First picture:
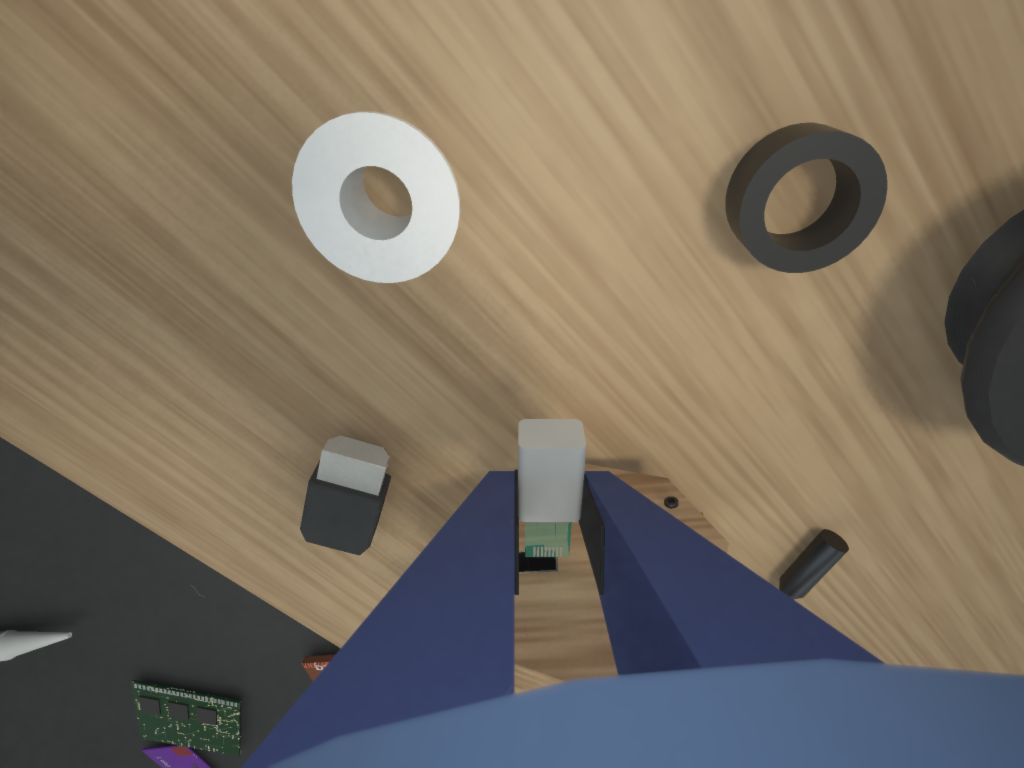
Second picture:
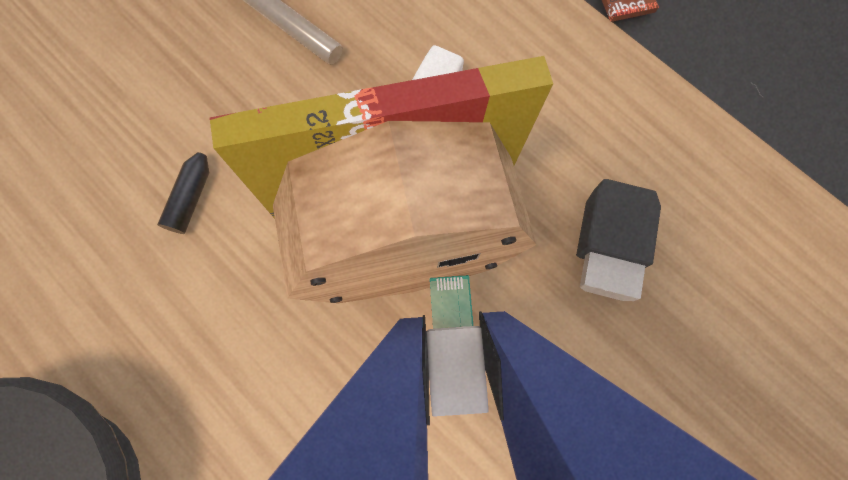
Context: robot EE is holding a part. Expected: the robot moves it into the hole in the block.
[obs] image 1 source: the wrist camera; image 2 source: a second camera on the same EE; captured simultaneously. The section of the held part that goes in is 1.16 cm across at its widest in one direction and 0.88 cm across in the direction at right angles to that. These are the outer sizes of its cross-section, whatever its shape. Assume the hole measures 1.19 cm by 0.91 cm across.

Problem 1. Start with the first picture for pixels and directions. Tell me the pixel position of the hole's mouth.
(534, 561)
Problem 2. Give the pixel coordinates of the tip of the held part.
(546, 547)
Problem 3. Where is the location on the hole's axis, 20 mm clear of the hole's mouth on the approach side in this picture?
(523, 508)
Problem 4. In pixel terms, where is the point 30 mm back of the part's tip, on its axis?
(550, 460)
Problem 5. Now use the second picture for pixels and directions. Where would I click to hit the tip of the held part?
(449, 278)
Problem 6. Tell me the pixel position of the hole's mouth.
(458, 260)
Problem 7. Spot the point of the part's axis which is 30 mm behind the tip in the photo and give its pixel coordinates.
(457, 382)
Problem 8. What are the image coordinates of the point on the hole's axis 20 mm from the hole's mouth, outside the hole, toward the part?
(474, 325)
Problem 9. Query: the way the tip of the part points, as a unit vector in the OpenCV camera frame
[-0.07, -0.97, 0.25]
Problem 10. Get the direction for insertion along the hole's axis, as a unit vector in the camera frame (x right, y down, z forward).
[-0.22, -0.94, 0.25]
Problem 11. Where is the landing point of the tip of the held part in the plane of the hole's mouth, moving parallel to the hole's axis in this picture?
(445, 263)
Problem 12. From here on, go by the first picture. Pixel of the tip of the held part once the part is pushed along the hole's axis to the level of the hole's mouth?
(548, 559)
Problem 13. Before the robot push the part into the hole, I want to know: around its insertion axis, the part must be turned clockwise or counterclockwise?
Clockwise
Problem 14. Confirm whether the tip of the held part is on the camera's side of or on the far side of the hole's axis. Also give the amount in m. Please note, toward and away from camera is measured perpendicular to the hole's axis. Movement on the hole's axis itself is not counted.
camera's side, 0.0005 m
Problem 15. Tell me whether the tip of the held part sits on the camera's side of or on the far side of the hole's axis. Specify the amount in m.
camera's side, 0.0005 m
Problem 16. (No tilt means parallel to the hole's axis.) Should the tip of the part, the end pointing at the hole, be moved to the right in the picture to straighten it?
Yes
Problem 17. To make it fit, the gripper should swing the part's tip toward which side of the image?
Right
